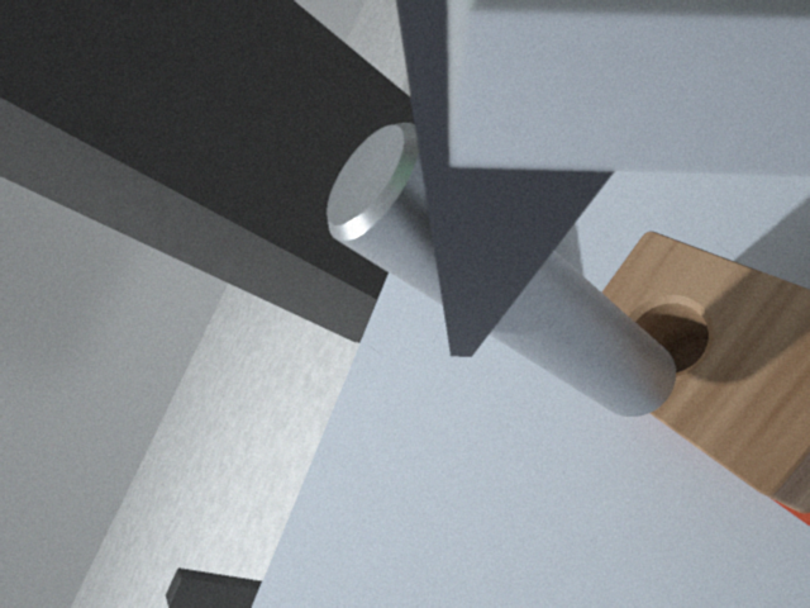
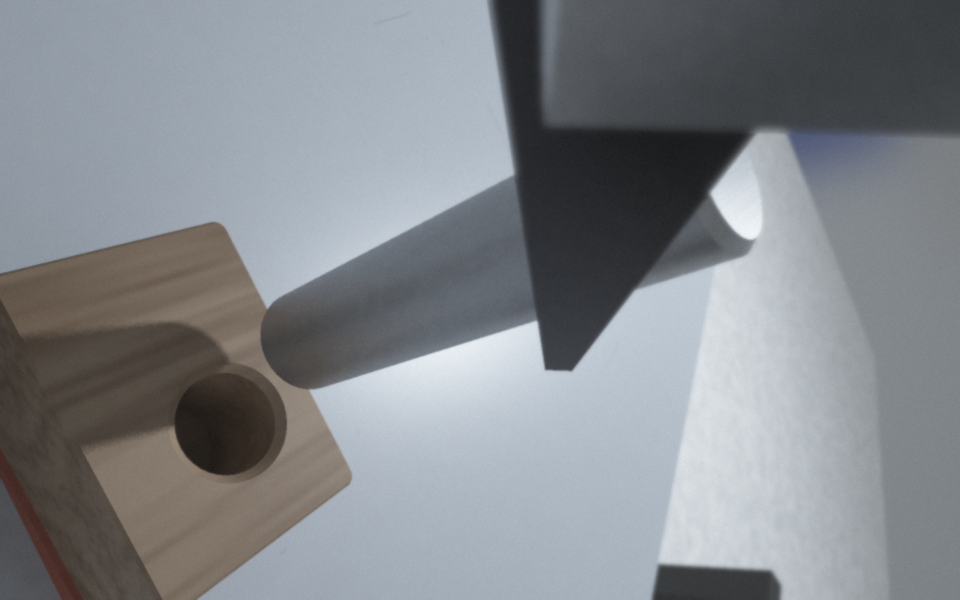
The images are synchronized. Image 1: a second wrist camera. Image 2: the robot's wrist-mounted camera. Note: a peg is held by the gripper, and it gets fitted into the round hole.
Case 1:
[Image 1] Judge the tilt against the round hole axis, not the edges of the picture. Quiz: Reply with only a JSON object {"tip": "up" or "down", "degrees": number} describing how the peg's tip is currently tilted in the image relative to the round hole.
{"tip": "down", "degrees": 4}
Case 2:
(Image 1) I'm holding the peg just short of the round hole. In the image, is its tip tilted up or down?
Down
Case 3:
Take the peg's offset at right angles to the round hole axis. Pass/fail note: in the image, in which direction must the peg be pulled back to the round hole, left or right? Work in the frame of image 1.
Right
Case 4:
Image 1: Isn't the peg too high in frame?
No
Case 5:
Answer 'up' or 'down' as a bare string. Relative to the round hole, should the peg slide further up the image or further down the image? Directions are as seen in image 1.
up
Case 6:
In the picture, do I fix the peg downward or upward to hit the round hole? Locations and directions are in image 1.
Fix it upward in the picture.
